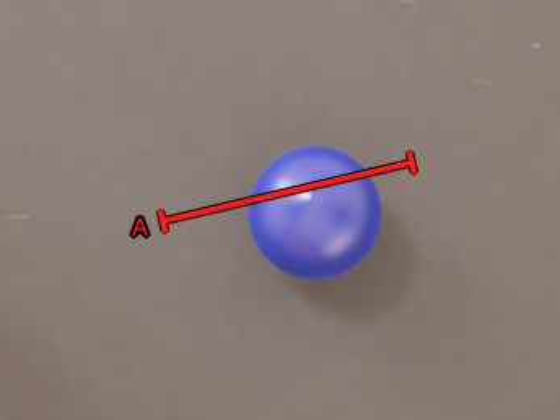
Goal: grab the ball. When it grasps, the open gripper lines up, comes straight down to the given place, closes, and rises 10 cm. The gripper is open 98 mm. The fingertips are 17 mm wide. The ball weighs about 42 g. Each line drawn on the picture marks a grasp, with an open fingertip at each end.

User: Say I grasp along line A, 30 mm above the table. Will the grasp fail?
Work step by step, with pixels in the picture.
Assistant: Open fingertips: (162, 221) and (411, 162)
Way in: clear.
The fingers overlap it by 22 mm from their tips.
Width at the pads: 49 mm
Once gripped, the pads press on it about 10° from head-on.
Weight: about 42 g
Center of mass: (314, 213), 10 mm horizontally from the middle of where it's gripped
The pads can hold that.
Answer: No
